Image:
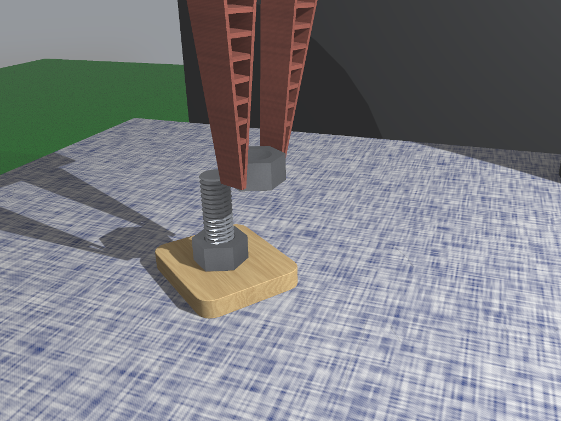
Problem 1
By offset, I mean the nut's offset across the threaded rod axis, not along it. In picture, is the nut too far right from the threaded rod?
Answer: Yes

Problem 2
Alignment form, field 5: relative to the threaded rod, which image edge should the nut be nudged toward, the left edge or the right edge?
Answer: Left edge

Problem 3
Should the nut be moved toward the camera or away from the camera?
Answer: away from the camera

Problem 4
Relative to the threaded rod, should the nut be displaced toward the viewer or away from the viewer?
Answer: Away from the viewer

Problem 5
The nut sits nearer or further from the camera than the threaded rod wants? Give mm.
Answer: Nearer, 16.6 mm.
